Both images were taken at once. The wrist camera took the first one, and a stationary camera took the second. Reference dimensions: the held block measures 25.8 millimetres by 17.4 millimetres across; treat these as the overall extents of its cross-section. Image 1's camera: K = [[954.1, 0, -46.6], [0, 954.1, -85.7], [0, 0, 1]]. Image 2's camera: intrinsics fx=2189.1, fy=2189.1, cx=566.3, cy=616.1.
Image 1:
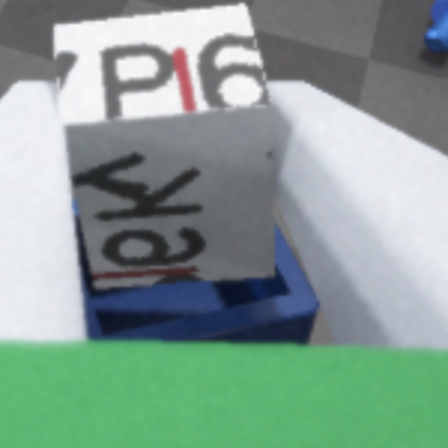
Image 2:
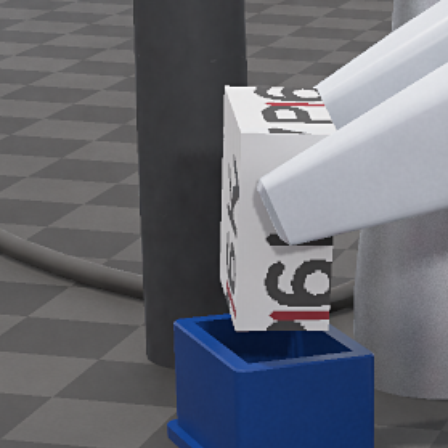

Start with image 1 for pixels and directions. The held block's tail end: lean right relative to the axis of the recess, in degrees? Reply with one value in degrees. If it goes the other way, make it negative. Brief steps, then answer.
Bottom at (175, 230)
30 mm back along its center line: (160, 102)
If it were straight, that would be at (190, 95)
The difference has a component of 28.9 px left
At about 7.65 px/mm, that's 28.9 / 7.65 = 3.8 mm
Its tail end leans asin(3.8 / 30) = 7° that way, so its bottom points right
So: -7
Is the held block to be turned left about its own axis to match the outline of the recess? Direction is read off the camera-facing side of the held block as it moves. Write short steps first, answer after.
Across its bottom, its midline runs from (91, 237) to (262, 224)
Matched to the recess, that would run from (95, 254) to (255, 206)
So it's rolled about 14° left
So: no
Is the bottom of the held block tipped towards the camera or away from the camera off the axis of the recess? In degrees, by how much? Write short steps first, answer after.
If it were straight, the held block would be seen about 36° from end-on
It's seen about 33° from end-on
Its tail end leans 36 - 33 = 3° towards the camera, so its bottom points away from the camera
So: away, 3°
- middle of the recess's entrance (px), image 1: (172, 254)
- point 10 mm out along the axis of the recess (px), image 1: (176, 214)
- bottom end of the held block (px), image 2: (273, 303)
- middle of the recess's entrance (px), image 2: (272, 336)
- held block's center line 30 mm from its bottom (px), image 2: (278, 152)
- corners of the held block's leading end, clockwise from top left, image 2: (219, 276), (308, 277), (328, 331), (235, 331)
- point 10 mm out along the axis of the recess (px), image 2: (271, 285)
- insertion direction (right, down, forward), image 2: [-0.04, 0.92, 0.40]
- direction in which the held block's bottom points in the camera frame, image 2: [-0.10, 0.85, 0.51]
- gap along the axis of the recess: 6.5 mm
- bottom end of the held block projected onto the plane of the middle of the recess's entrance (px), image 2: (273, 336)
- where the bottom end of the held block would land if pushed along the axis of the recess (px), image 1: (173, 255)
